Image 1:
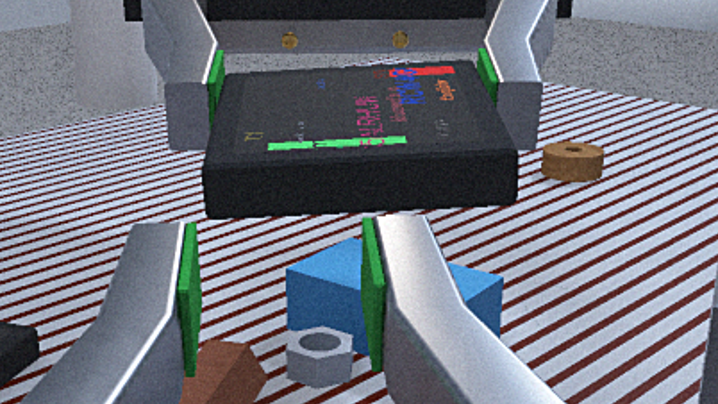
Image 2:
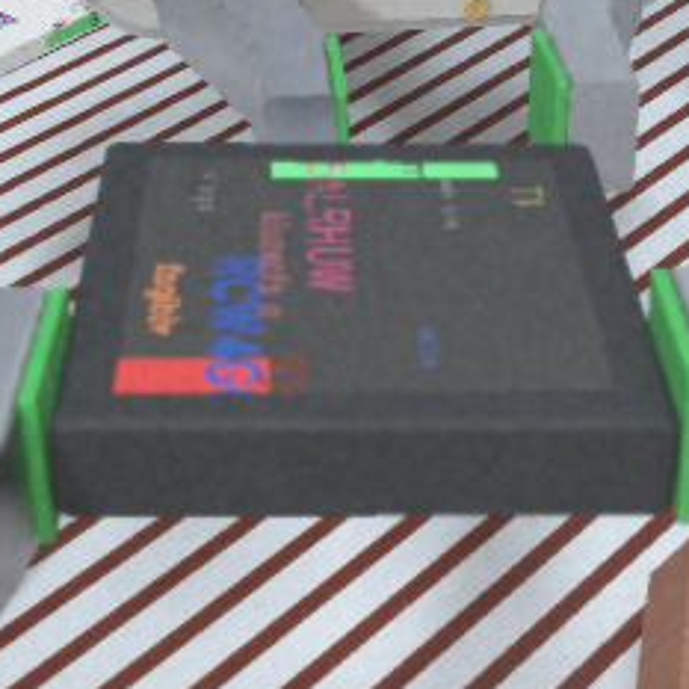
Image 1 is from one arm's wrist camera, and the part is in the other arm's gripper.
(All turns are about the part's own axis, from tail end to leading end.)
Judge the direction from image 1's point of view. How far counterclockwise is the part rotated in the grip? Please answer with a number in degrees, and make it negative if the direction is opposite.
+3

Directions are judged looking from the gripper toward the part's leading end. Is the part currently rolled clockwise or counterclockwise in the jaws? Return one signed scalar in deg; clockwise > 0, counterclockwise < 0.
+3

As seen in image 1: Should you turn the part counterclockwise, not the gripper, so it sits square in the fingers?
no
